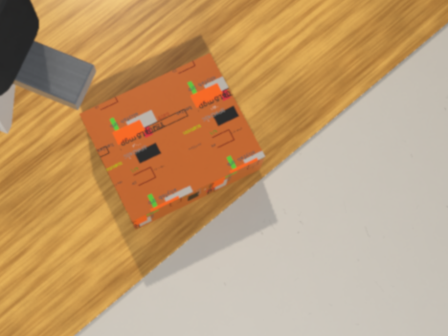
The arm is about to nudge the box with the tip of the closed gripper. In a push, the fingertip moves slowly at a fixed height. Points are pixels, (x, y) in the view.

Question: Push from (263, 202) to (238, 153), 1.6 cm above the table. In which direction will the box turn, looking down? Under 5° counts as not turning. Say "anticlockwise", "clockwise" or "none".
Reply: anticlockwise
